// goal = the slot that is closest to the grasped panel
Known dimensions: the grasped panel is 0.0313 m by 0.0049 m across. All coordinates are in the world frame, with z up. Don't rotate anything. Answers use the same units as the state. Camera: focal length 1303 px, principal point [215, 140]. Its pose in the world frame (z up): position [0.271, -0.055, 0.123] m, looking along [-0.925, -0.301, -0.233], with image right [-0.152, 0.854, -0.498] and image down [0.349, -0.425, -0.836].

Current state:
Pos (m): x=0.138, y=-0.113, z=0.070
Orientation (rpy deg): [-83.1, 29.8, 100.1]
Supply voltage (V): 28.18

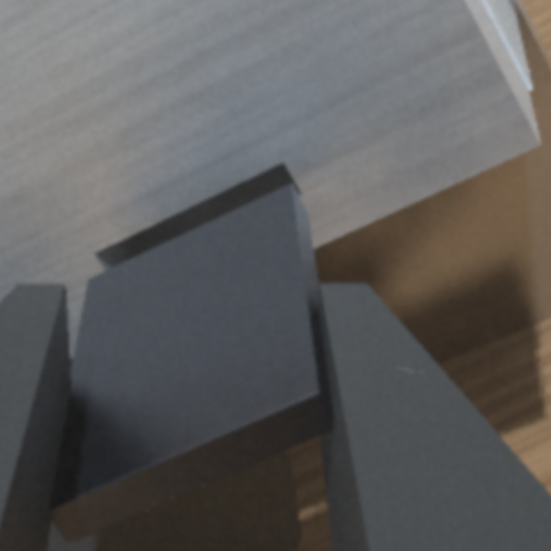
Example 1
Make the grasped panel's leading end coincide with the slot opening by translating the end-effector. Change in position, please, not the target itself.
x=-0.009, y=-0.002, z=0.000

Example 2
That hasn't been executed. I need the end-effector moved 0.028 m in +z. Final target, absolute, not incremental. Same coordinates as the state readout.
x=0.138, y=-0.113, z=0.098
